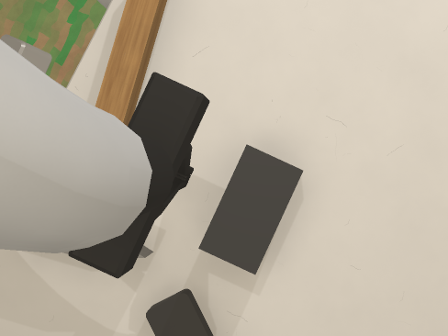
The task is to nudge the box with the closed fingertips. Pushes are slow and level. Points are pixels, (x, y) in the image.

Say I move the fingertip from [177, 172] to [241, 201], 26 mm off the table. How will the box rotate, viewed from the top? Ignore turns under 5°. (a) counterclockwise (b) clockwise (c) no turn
c
